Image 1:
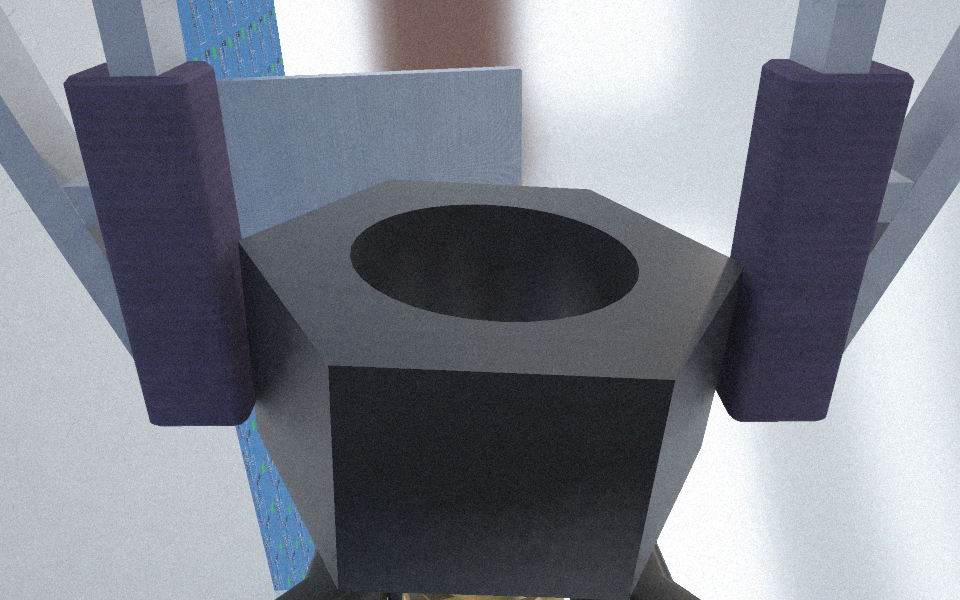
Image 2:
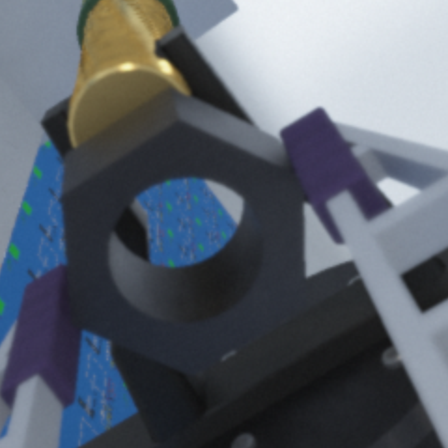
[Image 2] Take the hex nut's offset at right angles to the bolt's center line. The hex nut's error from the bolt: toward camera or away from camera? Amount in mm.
Away from camera, 14.3 mm.
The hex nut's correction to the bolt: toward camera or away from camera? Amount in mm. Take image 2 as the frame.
Toward camera, 14.3 mm.
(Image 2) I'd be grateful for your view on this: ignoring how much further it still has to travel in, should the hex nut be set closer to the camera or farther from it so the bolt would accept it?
closer
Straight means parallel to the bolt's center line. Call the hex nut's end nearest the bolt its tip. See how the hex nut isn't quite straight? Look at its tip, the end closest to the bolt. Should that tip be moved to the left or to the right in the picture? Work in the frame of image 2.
Right
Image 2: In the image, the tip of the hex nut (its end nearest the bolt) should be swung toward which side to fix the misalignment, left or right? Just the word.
right
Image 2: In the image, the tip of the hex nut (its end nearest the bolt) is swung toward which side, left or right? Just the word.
left
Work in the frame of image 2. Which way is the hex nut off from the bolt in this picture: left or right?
right
